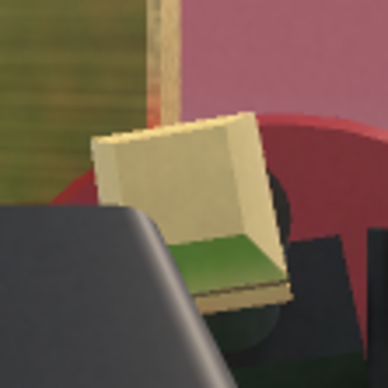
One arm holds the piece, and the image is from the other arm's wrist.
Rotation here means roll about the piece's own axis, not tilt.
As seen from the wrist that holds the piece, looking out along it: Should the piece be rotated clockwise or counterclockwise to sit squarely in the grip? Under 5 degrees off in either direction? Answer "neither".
Counterclockwise

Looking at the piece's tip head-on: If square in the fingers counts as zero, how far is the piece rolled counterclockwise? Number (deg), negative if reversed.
11.8
